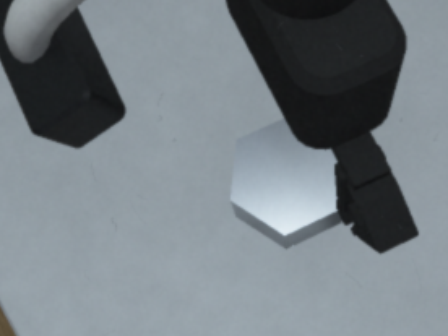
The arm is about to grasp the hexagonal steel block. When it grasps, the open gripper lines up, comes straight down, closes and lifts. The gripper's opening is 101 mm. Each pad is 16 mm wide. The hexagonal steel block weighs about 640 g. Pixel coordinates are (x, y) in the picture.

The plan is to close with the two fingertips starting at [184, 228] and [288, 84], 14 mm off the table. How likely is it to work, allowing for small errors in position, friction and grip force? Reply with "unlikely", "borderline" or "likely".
unlikely
